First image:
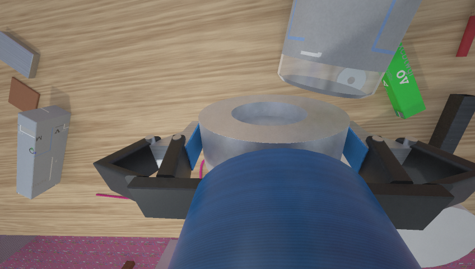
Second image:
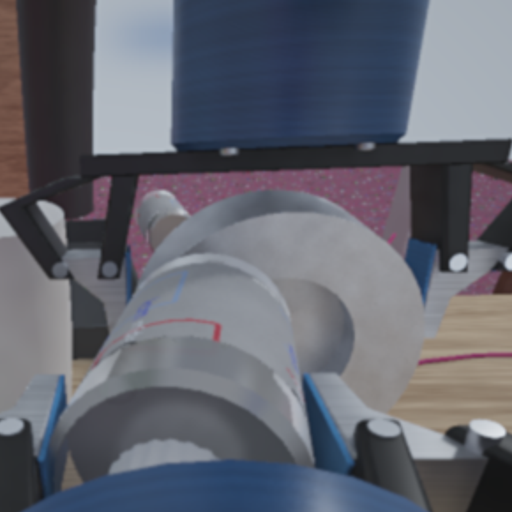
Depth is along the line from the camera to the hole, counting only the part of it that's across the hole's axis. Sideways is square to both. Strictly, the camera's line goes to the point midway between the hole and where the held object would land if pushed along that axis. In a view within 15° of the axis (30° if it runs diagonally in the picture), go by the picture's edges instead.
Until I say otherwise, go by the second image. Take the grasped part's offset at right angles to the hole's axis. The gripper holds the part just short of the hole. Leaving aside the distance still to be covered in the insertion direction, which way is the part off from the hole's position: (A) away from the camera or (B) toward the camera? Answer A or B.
B
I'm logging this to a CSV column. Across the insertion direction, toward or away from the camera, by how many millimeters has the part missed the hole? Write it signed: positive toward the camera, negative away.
22.1
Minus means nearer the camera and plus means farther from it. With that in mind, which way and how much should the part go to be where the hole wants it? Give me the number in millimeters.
+22.1 mm
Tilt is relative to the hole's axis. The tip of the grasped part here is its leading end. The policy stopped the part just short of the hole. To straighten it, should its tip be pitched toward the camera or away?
Its tip should be pitched toward the camera.
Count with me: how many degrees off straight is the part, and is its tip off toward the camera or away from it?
7 degrees, away from the camera.
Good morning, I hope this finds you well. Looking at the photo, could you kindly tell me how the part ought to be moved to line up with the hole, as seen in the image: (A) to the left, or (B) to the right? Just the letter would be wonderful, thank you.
B
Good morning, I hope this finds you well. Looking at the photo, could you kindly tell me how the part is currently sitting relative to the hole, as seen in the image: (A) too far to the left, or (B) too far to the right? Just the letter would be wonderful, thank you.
A
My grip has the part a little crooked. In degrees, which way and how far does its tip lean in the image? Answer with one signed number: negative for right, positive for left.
-8°
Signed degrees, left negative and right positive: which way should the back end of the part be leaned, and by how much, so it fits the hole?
+8°
